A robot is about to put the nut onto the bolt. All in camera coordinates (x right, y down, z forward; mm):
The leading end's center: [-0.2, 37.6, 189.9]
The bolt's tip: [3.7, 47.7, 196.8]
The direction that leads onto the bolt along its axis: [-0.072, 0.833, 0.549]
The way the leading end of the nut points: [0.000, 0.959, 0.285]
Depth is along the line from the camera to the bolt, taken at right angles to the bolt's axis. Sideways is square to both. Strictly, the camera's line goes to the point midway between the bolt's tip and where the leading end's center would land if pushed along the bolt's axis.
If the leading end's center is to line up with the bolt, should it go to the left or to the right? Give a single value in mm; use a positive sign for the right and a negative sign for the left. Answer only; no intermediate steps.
4.8

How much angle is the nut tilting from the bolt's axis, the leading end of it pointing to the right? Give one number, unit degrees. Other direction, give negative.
5.4

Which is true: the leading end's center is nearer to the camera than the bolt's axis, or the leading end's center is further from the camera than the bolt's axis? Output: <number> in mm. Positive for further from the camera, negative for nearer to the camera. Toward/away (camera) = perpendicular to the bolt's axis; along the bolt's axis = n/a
-0.6

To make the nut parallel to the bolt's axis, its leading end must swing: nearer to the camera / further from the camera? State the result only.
Further
